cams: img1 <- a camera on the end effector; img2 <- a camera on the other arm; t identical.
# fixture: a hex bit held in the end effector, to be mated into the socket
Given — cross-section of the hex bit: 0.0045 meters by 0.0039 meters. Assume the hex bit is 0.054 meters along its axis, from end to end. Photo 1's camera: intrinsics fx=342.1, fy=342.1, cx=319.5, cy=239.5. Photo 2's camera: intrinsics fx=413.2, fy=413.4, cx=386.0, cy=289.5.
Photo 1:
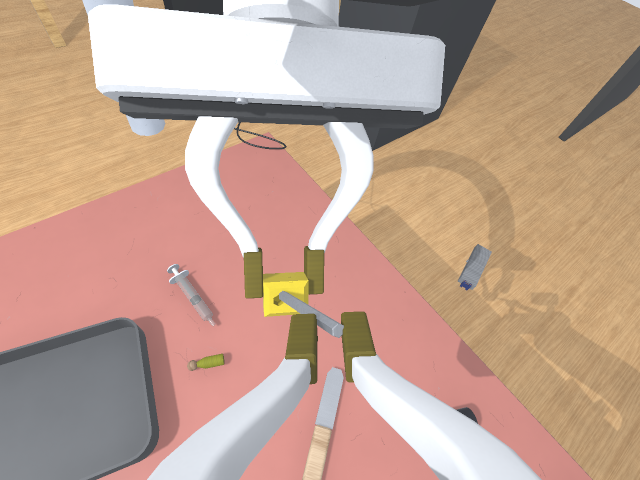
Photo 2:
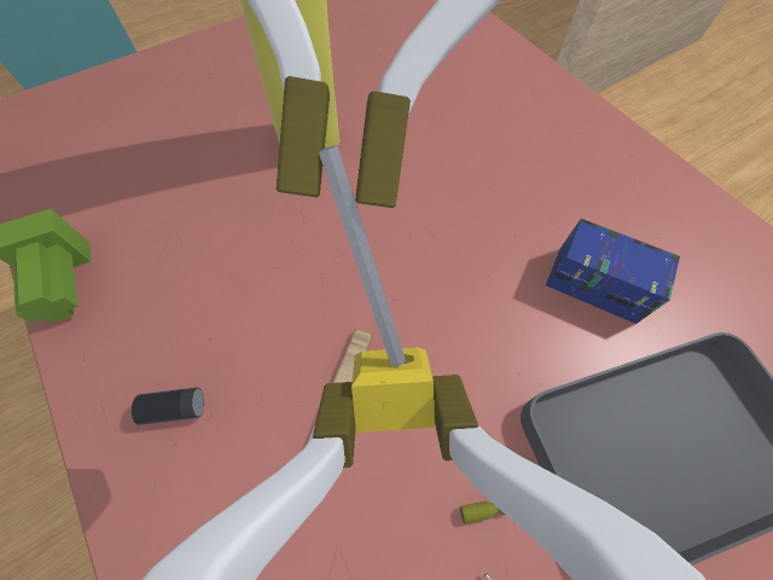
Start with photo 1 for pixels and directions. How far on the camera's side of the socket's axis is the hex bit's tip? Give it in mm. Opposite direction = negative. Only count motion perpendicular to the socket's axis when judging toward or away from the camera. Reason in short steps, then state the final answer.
Photo 1: leading end at (283, 295), socket at (278, 300)
Photo 2: leading end at (398, 361), socket at (405, 358)
Let g be the gap along the axis, d the offset away from photo 1's camera, and s the offset to the right in photo 1
s ≈ 2.5 mm
In photo 1 it looks -1.7 mm out along the axis: 0.37 g + 0.93 d - 0.02 s = -1.7
In photo 2 it looks -0.7 mm out along the axis: 0.88 g + 0.46 d - 0.13 s = -0.7
Solving: g = 0.6 mm, d = -2.0 mm
Answer: 2.0
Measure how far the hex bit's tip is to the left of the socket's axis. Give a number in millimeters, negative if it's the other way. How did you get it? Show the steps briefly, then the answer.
Leading end at (283, 295), socket at (278, 300)
Gap along the axis ≈ 0.6 mm
Pushed straight in, it lands at (282, 294)
Its miss has a component of 5.7 px to the right
Scale that way ≈ 2.28 px/mm
Offset = 5.7 / 2.28 = 2.5 mm
Answer: -2.5
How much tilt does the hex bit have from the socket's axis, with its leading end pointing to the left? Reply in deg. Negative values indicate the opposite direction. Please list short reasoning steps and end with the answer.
Leading end at (283, 295)
50 mm back along its center line: (332, 327)
If it were straight, that would be at (299, 352)
The difference has a component of 38.3 px to the right
At about 3.28 px/mm, that's 38.3 / 3.28 = 11.7 mm
Its tail end leans asin(11.7 / 50) = 14° that way, so its leading end points to the left
Answer: 14
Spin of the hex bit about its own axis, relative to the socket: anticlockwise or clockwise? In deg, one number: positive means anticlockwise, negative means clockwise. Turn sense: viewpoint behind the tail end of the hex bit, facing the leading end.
4
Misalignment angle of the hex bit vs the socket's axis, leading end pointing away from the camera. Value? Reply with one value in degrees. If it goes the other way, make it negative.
5
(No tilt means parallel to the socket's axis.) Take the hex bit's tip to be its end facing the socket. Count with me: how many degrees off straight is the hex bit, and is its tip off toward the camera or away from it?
5 degrees, away from the camera.
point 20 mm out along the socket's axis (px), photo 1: (283, 319)
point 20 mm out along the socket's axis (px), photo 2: (401, 286)
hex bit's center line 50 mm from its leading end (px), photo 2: (335, 169)
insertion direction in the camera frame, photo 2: [0.06, 0.94, 0.33]
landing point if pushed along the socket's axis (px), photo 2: (398, 364)
